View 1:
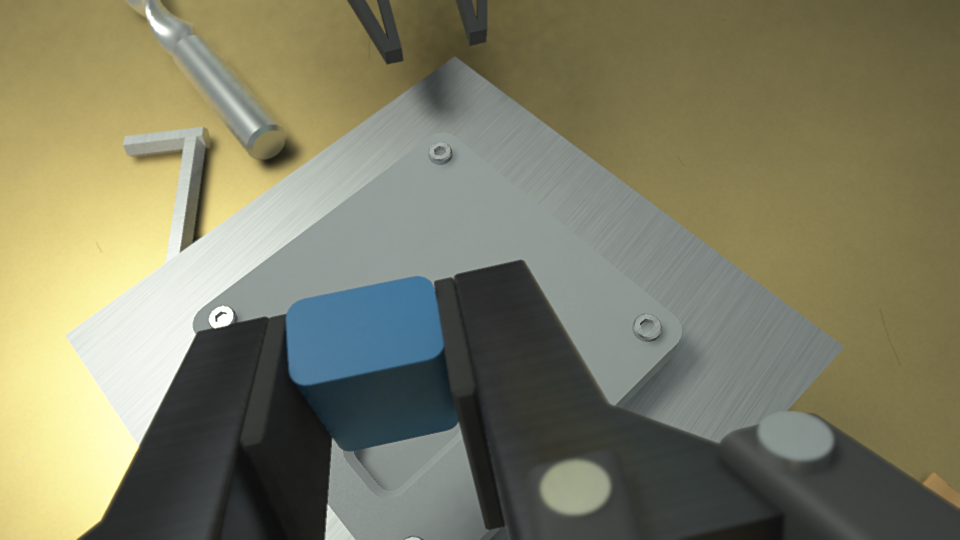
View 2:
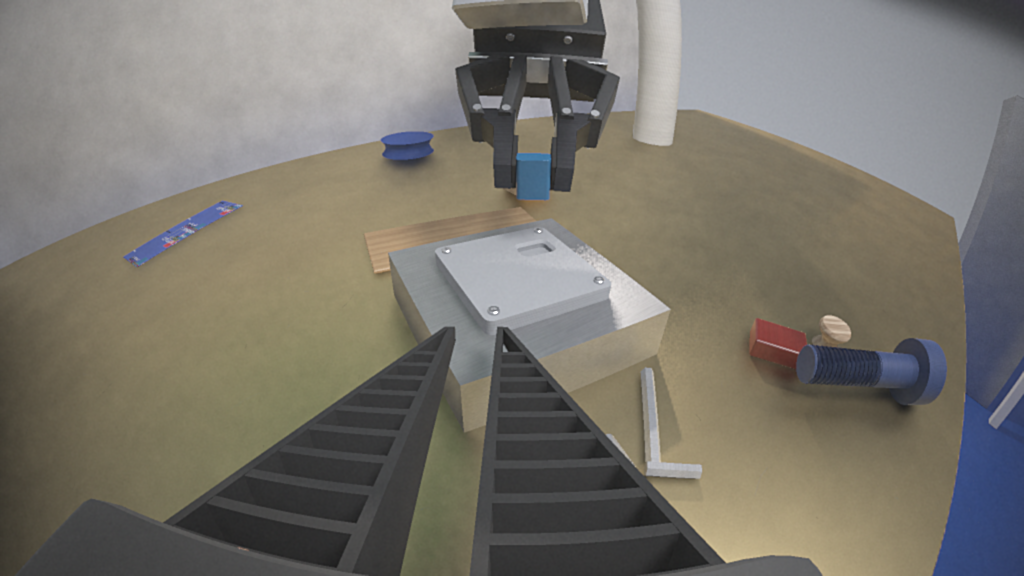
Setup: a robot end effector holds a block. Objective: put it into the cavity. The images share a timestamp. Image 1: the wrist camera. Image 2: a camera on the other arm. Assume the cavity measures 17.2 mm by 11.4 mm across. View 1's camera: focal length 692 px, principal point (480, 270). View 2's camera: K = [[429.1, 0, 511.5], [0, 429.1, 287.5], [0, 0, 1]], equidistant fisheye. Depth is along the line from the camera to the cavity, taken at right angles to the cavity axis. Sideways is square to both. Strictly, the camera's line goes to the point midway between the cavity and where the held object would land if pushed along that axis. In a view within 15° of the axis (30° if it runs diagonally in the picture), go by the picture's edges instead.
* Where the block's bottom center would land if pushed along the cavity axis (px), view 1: (425, 455)
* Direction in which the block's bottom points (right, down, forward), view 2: [0.01, 0.79, 0.61]
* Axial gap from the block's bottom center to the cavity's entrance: 27.5 mm
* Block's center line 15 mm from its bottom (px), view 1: (373, 352)
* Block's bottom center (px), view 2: (532, 195)
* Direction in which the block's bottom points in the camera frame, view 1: [0.06, 0.54, 0.84]
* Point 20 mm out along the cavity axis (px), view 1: (382, 395)
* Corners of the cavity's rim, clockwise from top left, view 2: (515, 246), (543, 239), (554, 249), (526, 255)
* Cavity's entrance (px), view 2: (535, 247)
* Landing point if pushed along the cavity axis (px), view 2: (530, 243)
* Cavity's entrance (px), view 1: (405, 434)

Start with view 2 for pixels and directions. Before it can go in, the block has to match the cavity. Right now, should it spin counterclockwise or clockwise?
counterclockwise

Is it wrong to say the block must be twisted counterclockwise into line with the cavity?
No

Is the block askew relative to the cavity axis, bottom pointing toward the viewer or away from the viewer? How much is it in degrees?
4 deg away
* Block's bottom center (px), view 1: (394, 403)

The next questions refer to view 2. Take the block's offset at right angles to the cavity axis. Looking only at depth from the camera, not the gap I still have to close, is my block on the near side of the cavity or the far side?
It's on the far side.

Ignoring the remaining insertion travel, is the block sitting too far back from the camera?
Yes.
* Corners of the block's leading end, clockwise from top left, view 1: (330, 380), (448, 355), (463, 427), (337, 454)

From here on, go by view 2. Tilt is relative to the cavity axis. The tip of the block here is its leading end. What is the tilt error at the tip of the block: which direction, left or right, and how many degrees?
Right, 2°
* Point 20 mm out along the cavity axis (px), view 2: (537, 212)
